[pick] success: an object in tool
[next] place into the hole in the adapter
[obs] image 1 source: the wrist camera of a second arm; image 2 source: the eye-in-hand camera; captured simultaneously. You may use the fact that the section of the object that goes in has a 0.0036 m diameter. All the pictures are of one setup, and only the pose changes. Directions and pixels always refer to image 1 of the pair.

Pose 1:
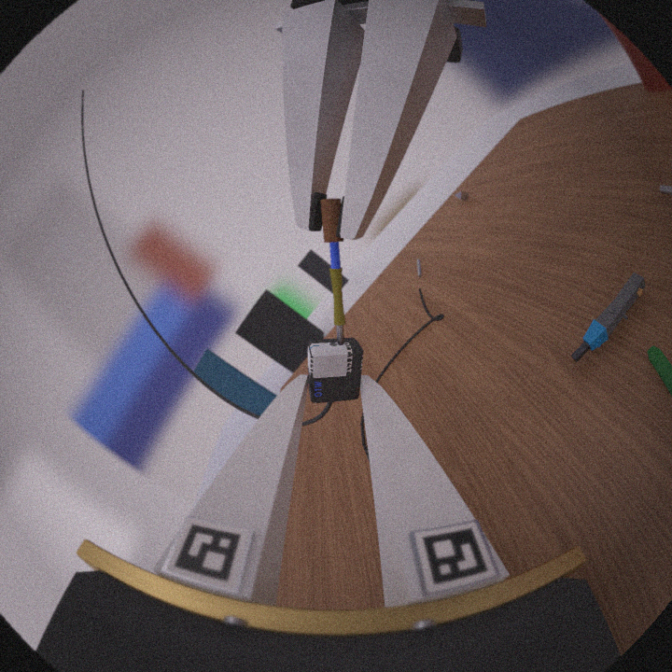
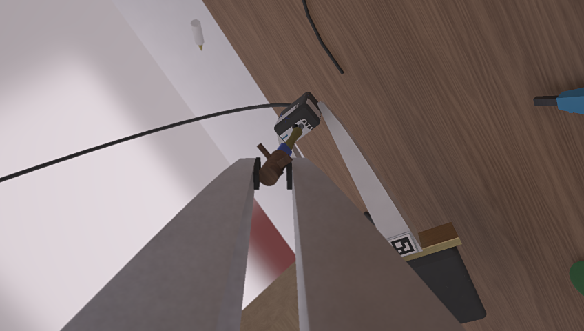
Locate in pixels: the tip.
(341, 344)

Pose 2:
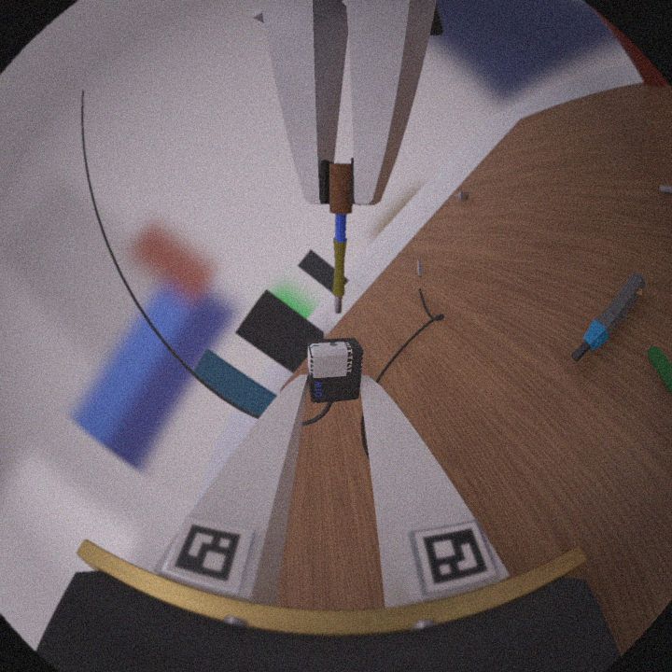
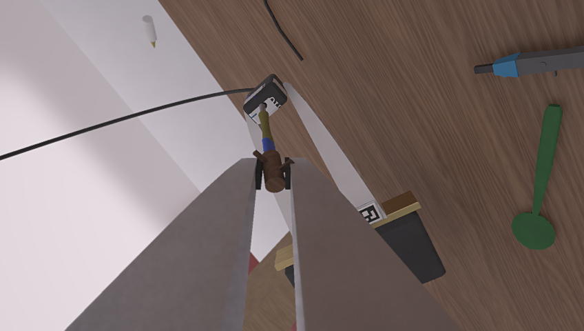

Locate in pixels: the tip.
(338, 312)

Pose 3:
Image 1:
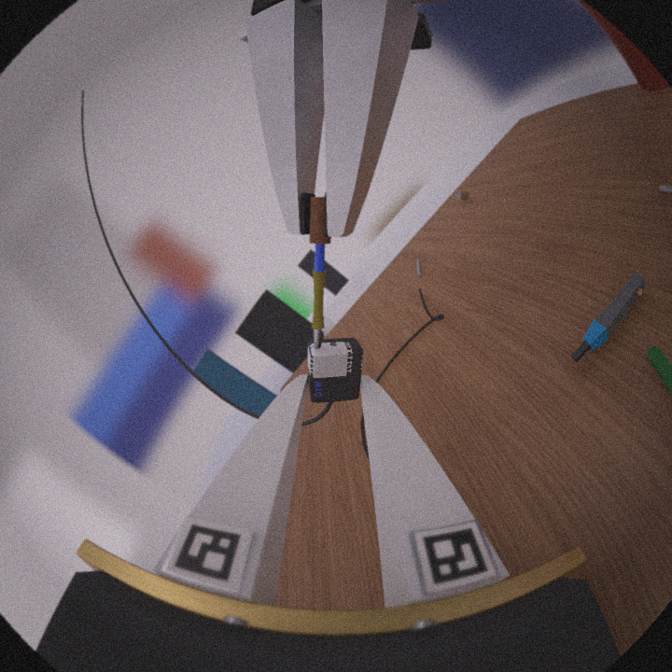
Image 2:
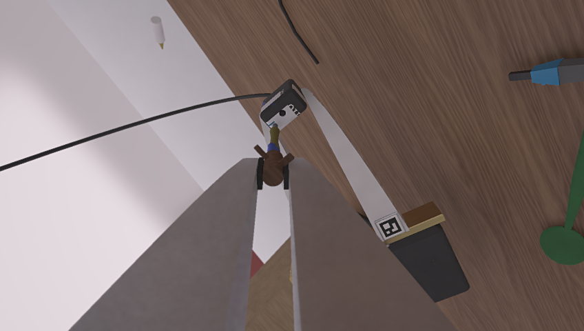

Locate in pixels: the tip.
(317, 347)
